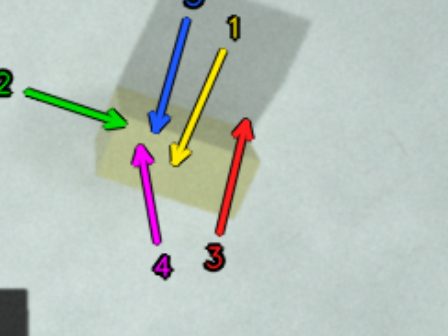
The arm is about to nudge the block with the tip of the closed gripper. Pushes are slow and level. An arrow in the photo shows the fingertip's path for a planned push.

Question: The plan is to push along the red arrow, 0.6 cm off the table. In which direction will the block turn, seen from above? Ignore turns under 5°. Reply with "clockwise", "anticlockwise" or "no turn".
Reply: anticlockwise
